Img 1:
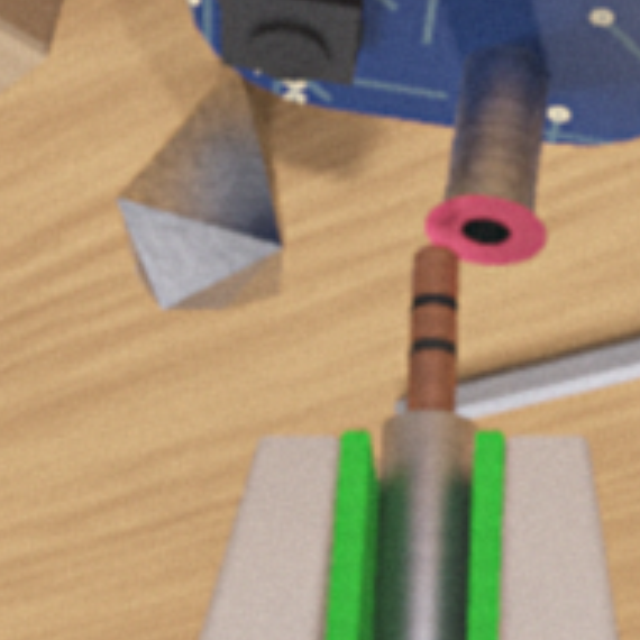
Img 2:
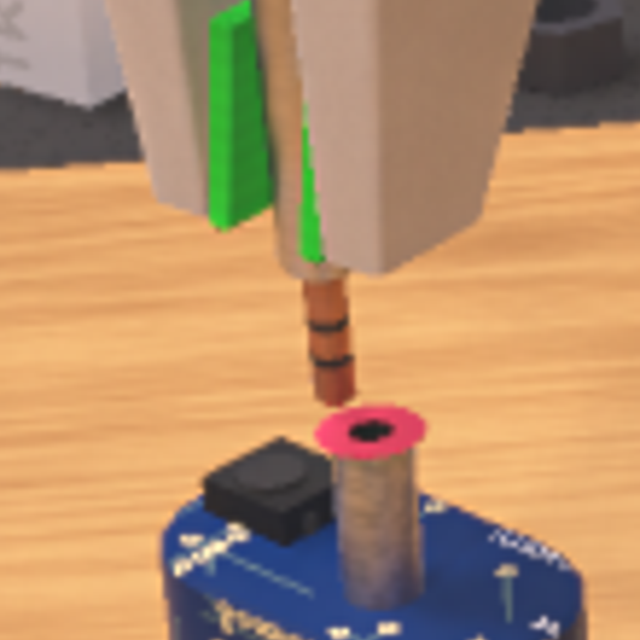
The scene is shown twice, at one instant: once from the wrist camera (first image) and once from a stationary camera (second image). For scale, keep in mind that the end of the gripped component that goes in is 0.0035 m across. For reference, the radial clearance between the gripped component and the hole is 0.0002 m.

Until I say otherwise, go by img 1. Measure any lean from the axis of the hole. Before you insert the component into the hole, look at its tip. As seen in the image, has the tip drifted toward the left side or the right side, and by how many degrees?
The left side, 5.6 degrees
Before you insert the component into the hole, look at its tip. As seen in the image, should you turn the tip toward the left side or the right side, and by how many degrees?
The right side, 5.6 degrees
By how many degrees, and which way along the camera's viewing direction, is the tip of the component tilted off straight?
6.1° toward the camera
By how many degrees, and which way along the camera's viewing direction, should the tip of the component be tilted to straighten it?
6.1° away from the camera
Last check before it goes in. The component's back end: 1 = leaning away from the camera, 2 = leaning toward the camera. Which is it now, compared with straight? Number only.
1
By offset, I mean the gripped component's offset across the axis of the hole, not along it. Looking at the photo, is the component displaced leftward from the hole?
Yes
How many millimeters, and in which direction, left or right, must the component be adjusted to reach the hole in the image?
3.4 mm, right
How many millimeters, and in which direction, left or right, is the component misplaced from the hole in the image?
3.4 mm, left
